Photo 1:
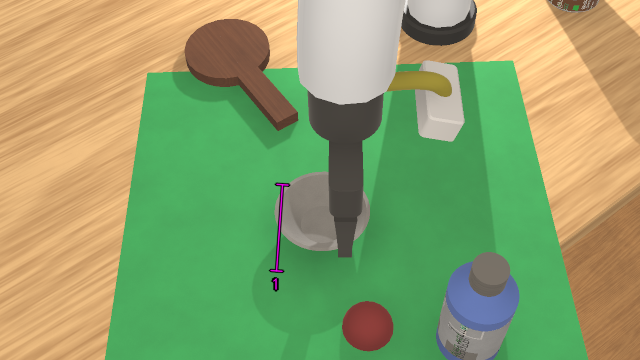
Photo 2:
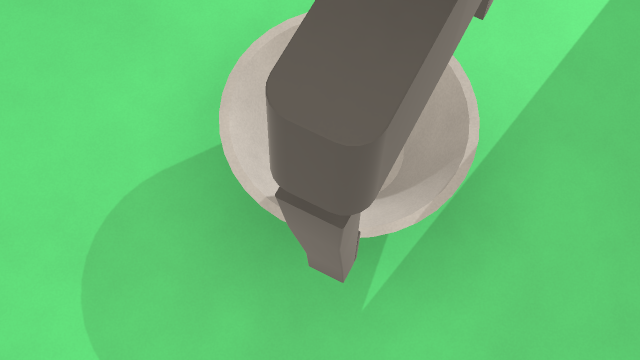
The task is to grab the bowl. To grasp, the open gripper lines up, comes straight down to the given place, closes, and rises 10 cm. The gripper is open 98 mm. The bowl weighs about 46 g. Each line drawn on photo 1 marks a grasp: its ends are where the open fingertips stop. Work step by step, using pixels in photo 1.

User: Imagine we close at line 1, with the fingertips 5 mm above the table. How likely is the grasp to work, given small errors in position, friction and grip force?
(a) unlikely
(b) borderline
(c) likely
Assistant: Open fingertips: (276, 270) and (282, 184)
Way in: clear.
The fingers overlap it by 23 mm from their tips.
They only catch its edge, so the first finger pushes it aside.
Answer: a
